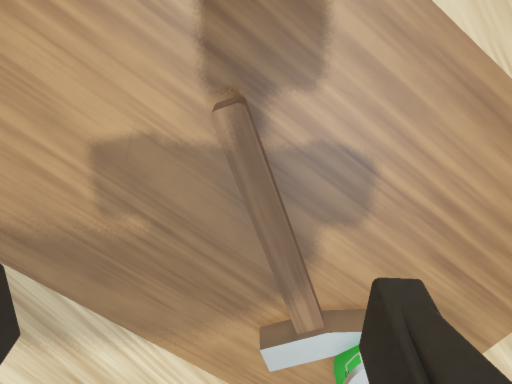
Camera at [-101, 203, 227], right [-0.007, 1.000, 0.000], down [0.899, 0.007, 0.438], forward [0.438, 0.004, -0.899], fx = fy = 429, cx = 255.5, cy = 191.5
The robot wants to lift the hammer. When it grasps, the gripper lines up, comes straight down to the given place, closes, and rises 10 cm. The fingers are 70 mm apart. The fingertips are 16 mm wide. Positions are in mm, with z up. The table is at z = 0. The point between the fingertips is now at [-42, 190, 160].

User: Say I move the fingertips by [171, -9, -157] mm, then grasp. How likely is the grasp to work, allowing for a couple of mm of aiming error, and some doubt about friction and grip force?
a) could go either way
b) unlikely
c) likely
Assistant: b

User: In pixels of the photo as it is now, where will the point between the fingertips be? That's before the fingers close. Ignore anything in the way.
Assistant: [222, 346]
